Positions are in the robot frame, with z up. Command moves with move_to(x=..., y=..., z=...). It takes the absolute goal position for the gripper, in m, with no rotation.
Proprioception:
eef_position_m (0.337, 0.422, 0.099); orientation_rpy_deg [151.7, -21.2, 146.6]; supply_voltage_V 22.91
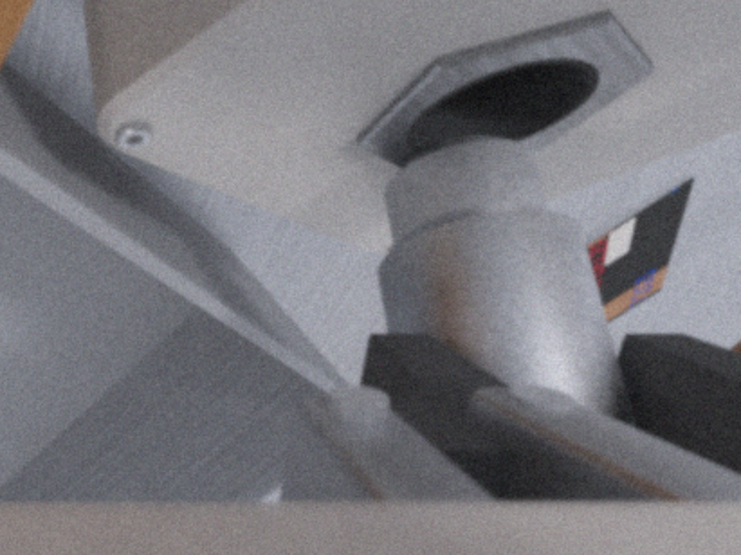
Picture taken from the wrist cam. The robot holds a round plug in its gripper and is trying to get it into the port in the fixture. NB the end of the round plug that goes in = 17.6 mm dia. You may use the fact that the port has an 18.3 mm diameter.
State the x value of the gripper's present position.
0.337

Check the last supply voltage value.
22.91 V
